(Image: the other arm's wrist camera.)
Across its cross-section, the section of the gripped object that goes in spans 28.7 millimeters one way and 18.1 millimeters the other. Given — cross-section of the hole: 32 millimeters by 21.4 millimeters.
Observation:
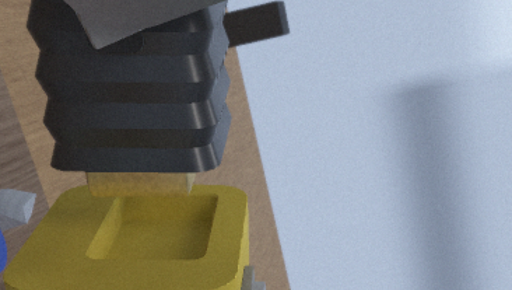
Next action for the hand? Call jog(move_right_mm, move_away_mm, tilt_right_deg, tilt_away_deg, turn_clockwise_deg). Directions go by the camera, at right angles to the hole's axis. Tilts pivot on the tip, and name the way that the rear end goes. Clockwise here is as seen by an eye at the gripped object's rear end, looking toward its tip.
jog(0.0, 0.0, 0, 0, 0)
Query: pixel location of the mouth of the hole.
[157, 222]
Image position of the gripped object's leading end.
[152, 170]
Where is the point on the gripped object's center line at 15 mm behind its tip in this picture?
[144, 91]
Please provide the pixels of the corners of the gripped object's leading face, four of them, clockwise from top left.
[122, 147], [204, 148], [188, 197], [91, 196]
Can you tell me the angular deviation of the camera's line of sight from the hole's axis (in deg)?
66.3
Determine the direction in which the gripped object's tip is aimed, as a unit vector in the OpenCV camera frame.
[-0.01, 0.85, 0.53]
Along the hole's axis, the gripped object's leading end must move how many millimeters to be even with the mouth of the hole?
11 mm
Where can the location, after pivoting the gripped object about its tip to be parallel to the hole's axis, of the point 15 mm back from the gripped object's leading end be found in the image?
[144, 91]
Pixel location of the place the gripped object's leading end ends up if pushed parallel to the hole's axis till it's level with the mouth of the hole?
[157, 222]
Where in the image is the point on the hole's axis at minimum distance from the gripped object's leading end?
[152, 170]
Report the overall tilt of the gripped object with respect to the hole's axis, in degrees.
0.0
